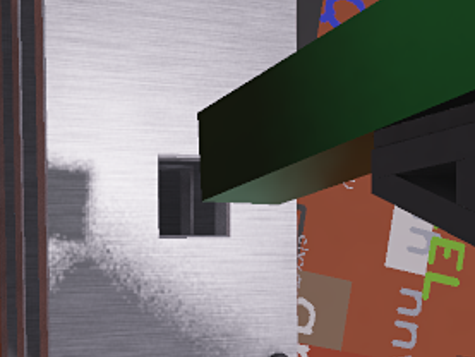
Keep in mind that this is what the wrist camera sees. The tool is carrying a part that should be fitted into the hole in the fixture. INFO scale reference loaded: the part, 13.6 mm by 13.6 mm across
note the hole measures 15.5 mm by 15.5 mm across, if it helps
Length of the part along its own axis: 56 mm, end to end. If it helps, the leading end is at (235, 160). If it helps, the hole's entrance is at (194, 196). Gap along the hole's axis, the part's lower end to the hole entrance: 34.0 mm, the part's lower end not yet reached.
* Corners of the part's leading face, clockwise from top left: (199, 119), (267, 124), (271, 201), (202, 198)
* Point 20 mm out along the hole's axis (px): (255, 184)
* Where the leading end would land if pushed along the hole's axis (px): (133, 186)
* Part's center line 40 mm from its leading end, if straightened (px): (459, 105)
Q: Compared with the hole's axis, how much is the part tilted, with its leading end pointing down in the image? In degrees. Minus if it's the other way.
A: 7.0
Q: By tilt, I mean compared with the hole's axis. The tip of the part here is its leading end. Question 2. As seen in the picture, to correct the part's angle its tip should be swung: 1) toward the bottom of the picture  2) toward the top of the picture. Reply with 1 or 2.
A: 2
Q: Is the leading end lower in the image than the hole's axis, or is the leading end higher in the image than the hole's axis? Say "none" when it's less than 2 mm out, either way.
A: Higher
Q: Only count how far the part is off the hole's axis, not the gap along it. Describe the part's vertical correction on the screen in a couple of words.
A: Move it down
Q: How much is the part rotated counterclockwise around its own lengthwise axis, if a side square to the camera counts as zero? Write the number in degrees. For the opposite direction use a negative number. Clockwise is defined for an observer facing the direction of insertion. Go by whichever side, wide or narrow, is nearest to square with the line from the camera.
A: -24.6
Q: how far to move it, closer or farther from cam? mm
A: farther, 13.0 mm
